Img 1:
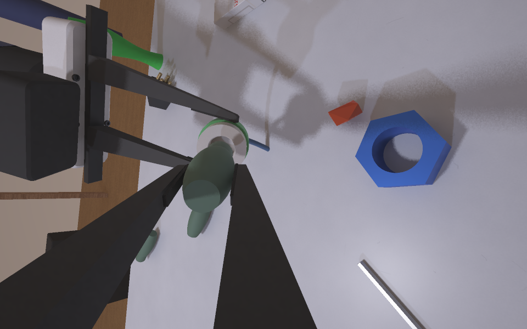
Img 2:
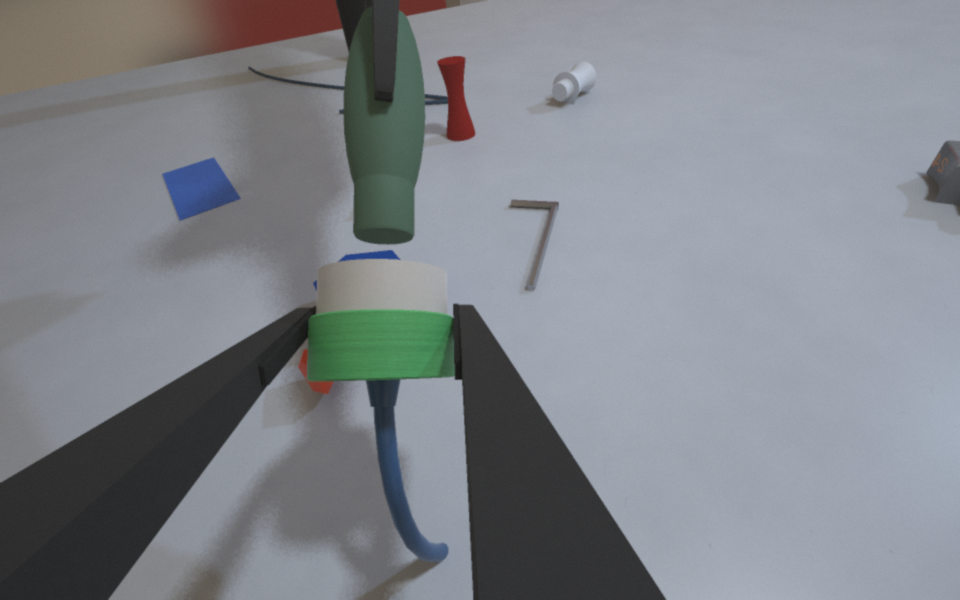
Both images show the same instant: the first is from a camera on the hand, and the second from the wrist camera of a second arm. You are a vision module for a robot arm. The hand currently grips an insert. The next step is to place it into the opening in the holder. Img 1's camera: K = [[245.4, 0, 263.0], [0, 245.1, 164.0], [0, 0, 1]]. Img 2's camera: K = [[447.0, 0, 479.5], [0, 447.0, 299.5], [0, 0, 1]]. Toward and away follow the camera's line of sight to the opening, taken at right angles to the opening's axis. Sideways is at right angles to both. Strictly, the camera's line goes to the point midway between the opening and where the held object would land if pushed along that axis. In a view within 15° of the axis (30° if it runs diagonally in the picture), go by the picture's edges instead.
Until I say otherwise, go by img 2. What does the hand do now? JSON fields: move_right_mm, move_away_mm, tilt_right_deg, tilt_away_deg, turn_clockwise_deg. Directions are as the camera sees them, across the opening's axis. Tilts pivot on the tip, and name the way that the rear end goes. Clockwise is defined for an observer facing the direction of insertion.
{"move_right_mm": 0.0, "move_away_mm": 0.0, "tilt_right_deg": 0, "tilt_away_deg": 0, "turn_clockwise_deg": 0}
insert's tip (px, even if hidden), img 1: x=220, y=153
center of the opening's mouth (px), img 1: x=221, y=149
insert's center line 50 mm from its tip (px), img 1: x=205, y=189
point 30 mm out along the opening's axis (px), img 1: x=215, y=164
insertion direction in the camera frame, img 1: [-0.06, -0.30, 0.95]
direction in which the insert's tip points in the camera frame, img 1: [-0.06, -0.30, 0.95]
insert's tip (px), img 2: x=384, y=236
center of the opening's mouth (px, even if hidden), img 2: x=384, y=274
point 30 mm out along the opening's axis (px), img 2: x=384, y=153
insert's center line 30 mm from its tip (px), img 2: x=385, y=119
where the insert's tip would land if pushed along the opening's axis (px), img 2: x=384, y=274
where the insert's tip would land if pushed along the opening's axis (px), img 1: x=221, y=149
